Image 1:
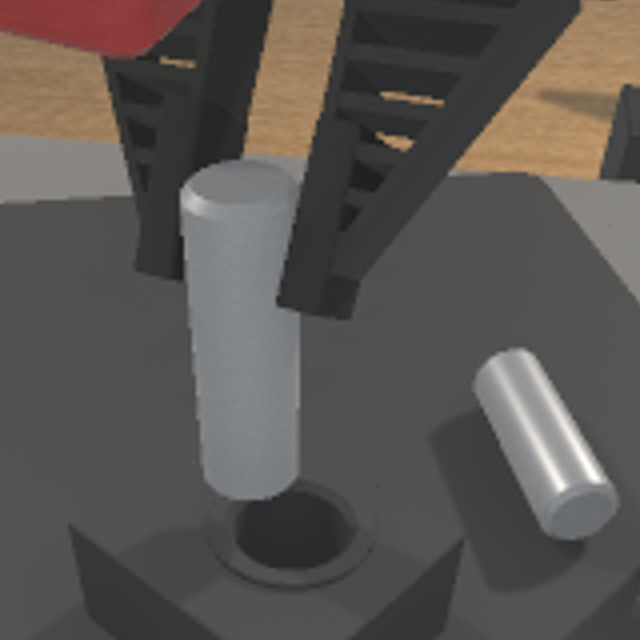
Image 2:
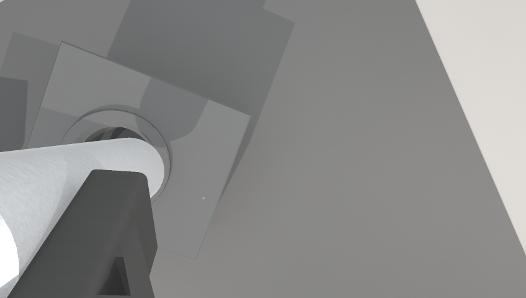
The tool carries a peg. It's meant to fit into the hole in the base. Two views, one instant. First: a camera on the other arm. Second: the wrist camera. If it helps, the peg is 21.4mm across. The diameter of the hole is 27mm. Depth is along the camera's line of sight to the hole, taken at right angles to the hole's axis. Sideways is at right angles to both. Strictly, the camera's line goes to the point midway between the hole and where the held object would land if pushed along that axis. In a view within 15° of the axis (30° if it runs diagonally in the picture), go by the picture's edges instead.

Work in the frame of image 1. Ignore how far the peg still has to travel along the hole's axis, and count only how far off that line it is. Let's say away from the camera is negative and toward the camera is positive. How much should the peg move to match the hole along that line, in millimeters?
+4 mm
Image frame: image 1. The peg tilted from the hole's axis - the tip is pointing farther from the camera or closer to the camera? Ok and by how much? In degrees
farther, 1 deg
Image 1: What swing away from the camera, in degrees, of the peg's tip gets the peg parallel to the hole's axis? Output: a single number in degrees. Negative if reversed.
-1
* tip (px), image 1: [251, 474]
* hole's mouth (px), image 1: [290, 522]
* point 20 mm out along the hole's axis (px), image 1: [292, 456]
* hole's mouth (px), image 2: [114, 164]
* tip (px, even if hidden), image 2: [132, 170]
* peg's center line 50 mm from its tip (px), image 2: [19, 219]
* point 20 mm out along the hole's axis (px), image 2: [85, 174]
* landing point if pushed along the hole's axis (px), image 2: [143, 164]
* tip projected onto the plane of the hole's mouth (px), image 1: [251, 510]
